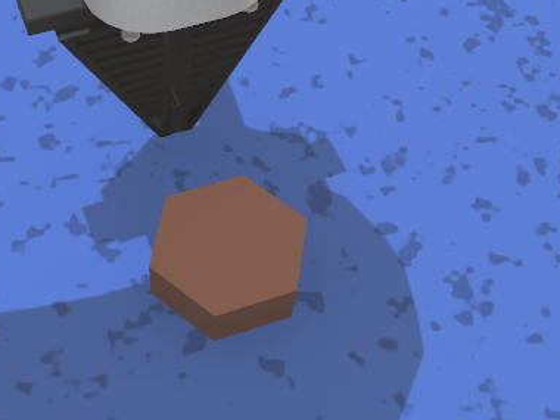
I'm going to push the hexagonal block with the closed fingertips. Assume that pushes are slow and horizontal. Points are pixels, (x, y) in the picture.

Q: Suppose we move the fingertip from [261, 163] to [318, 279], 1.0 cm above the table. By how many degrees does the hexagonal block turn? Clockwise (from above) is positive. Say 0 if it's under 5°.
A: 26
